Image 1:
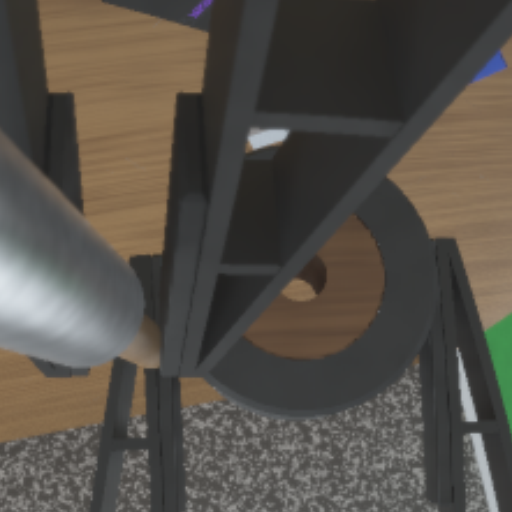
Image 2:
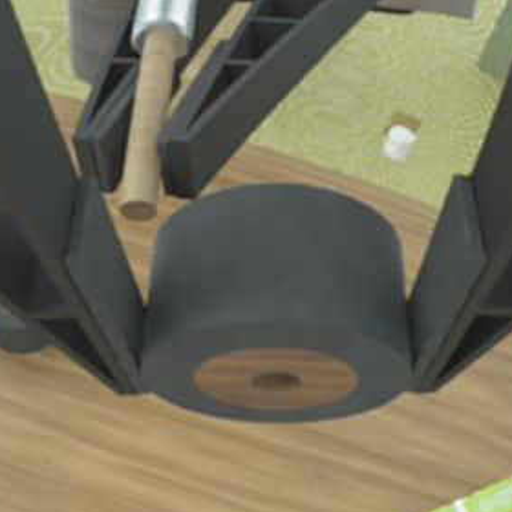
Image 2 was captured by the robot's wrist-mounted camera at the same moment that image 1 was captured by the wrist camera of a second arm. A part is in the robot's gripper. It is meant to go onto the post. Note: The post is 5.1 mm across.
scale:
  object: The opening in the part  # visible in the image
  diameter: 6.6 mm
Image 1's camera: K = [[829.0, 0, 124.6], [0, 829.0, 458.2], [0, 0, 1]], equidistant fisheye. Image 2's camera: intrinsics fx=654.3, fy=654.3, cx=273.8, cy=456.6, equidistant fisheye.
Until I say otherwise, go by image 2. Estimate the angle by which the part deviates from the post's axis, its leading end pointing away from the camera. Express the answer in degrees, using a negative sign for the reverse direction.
1
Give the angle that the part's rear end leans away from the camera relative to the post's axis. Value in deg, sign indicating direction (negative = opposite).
-1
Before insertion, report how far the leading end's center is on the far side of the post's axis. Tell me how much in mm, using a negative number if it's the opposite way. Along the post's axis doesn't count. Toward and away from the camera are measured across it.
5.8
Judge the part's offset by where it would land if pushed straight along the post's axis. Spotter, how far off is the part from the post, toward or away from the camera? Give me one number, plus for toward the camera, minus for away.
-5.8 mm
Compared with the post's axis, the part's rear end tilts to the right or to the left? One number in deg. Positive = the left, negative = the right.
1
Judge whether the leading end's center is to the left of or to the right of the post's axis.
Right
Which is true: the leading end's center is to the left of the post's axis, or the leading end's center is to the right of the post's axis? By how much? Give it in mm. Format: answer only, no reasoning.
19.2 mm right
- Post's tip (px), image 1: [151, 347]
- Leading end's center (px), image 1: [300, 274]
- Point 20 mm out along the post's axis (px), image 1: [172, 360]
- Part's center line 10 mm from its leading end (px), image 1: [297, 289]
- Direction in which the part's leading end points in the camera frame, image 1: [-0.16, 0.02, -0.99]
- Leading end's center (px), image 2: [277, 255]
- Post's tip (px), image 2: [138, 211]
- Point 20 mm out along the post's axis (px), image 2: [125, 347]
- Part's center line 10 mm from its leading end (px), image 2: [276, 318]
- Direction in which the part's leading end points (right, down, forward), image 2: [0.01, -0.97, 0.26]
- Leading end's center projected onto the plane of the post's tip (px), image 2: [277, 239]
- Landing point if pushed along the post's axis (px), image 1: [301, 270]
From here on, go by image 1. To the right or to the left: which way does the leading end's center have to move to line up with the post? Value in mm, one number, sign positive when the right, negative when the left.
-17.9
